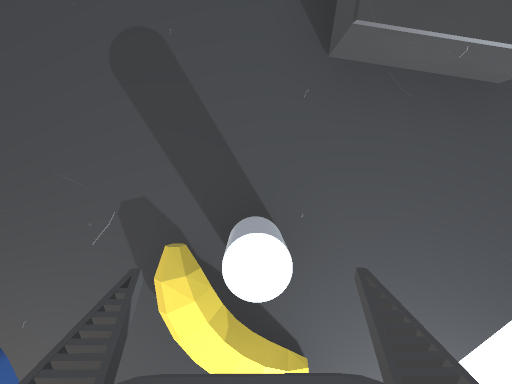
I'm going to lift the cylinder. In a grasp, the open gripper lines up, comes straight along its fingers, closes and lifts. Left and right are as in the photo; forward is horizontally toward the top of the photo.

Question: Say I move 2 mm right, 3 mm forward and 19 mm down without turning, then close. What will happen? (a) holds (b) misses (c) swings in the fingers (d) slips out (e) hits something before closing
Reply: b

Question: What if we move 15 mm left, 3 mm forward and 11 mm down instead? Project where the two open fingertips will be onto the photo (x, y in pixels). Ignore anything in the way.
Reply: (114, 259) and (314, 258)

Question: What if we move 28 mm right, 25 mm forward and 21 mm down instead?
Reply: (217, 206) and (406, 206)
